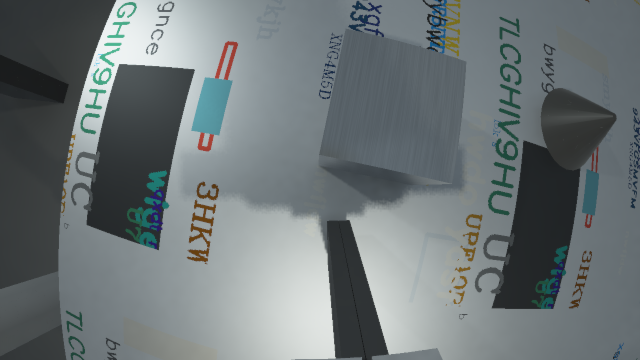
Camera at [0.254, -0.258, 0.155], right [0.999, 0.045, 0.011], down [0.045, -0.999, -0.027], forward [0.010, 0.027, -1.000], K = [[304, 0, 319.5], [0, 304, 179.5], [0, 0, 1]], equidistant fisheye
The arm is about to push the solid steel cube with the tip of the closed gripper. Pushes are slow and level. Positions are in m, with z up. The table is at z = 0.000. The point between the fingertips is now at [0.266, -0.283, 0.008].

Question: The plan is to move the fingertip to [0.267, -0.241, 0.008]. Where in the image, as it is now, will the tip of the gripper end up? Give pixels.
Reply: [345, 155]

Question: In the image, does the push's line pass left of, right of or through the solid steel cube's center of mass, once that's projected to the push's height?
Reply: Left of it

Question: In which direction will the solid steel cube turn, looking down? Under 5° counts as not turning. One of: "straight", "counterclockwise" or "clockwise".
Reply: clockwise

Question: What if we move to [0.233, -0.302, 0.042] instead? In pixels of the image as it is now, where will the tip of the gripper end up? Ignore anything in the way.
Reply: [258, 298]

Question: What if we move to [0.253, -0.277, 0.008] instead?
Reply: [311, 228]

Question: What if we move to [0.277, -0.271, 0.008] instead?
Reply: [362, 217]
